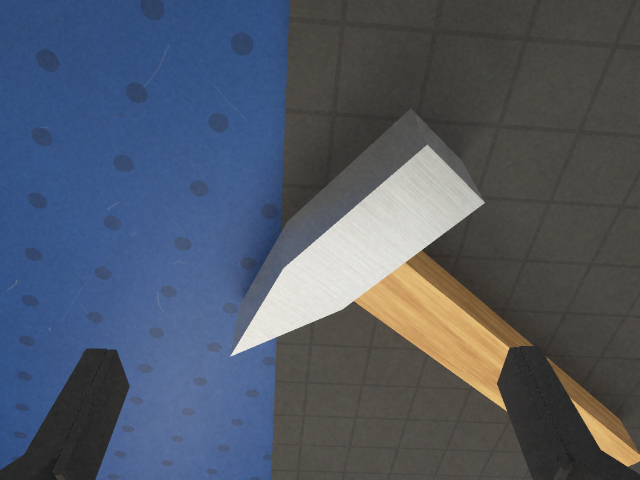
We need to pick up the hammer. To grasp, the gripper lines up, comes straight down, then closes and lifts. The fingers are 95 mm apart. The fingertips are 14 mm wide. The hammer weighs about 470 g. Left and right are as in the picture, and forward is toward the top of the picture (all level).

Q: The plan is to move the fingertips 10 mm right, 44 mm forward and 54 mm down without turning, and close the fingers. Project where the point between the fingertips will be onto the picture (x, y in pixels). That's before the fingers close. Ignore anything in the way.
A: [347, 118]

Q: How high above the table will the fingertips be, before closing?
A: 10 mm

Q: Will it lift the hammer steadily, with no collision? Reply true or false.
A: false
